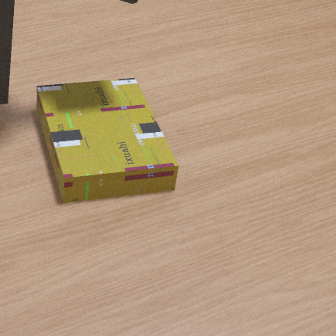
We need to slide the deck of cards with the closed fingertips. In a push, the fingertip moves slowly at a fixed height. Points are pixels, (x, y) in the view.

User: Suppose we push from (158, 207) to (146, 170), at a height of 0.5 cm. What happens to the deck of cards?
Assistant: It slides, and turns counterclockwise by about 10° (seen from above).
